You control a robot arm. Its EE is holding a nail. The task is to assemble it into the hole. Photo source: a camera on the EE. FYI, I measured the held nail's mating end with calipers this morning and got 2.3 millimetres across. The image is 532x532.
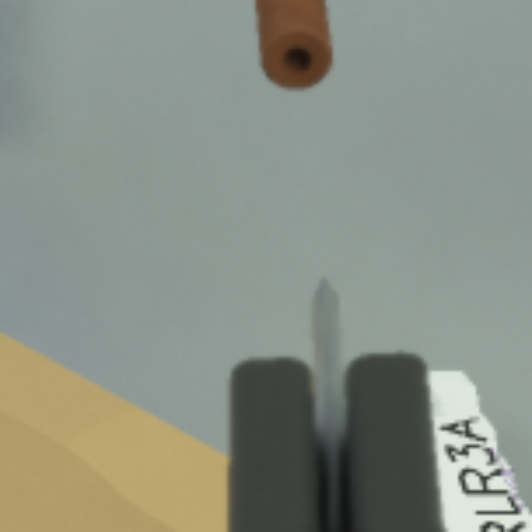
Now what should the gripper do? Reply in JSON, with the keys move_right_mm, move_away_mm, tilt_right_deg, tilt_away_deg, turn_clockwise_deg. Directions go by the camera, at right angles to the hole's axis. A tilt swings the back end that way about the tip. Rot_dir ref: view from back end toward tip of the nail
{"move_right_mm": -0.2, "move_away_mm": -2.8, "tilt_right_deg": 2, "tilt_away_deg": 2, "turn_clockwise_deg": 0}
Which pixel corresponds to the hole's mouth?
[297, 60]
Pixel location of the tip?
[324, 277]
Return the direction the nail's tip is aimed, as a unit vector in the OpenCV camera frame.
[-0.03, -0.69, 0.72]
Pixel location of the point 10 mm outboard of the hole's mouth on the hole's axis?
[304, 122]
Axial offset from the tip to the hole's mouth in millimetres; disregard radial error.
27.9 mm
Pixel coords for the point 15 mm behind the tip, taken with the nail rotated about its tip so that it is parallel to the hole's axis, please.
[339, 401]
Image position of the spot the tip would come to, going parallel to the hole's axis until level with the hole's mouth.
[302, 87]
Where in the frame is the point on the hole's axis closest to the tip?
[318, 249]
